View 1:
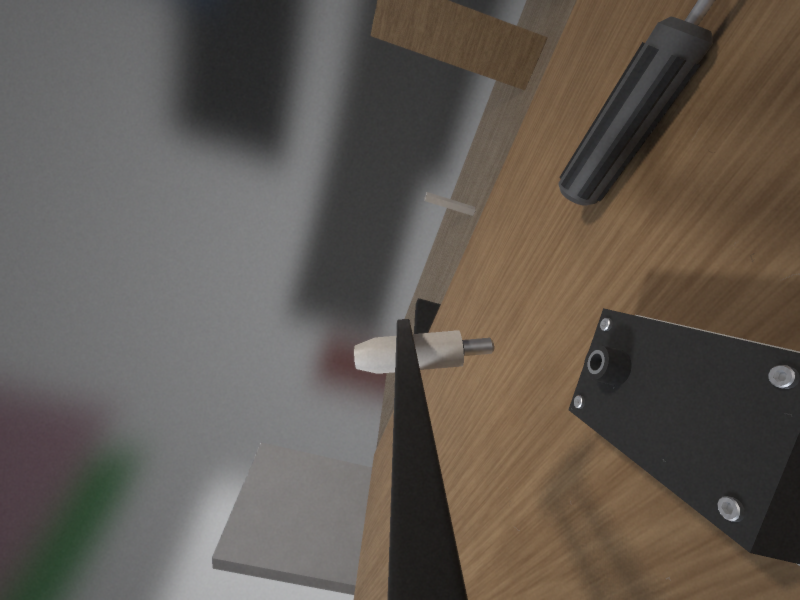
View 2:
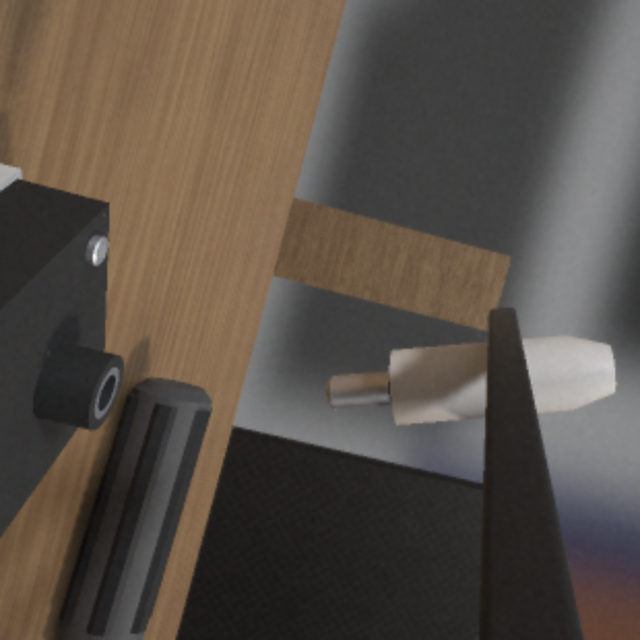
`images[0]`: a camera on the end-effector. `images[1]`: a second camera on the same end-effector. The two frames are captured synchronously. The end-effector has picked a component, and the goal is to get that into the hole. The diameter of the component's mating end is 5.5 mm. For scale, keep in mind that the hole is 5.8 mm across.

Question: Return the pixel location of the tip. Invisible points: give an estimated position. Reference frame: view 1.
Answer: (492, 345)
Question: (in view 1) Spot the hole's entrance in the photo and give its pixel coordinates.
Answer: (595, 362)
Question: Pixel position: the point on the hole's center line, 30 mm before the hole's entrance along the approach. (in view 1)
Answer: (511, 338)
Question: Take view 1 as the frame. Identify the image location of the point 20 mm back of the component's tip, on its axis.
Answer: (434, 350)
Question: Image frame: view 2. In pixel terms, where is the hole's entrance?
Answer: (106, 392)
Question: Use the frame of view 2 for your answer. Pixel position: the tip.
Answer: (329, 392)
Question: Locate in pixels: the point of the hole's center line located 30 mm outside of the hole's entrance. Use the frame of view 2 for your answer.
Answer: (298, 437)
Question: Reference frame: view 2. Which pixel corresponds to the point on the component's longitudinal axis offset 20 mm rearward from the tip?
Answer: (450, 382)
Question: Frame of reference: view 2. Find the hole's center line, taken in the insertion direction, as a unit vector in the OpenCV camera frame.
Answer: [-0.96, -0.26, -0.13]
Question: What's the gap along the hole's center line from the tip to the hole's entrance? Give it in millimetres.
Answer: 32.7 mm
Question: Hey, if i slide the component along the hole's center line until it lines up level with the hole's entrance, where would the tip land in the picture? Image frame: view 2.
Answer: (126, 344)
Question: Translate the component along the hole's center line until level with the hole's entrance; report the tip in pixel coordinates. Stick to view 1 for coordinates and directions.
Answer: (580, 369)
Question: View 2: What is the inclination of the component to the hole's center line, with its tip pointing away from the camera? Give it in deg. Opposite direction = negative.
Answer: 12.2
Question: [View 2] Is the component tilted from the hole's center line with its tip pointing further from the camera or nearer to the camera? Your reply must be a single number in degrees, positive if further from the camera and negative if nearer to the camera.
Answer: 12.2
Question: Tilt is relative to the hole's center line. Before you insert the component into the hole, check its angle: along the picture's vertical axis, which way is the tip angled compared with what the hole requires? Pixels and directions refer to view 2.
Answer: Down
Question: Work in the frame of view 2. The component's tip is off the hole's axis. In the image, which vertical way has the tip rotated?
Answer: Down
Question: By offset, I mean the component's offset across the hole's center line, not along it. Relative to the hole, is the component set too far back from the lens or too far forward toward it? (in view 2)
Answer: Too far back from the lens, 1.4 mm.
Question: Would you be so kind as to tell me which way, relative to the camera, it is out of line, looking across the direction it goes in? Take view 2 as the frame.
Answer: Away from the camera
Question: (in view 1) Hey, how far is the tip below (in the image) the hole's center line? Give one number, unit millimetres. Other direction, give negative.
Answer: 3.8
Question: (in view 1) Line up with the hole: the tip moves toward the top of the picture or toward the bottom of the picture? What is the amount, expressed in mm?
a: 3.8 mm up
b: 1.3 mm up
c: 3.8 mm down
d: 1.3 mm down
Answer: a
